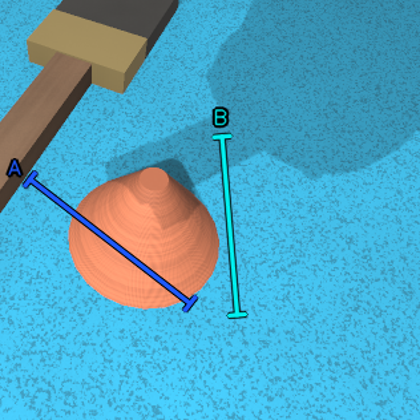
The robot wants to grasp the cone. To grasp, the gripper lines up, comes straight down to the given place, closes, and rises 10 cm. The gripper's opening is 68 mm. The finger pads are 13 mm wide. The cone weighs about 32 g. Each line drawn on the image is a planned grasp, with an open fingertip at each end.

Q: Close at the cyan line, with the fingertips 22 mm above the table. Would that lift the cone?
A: No.
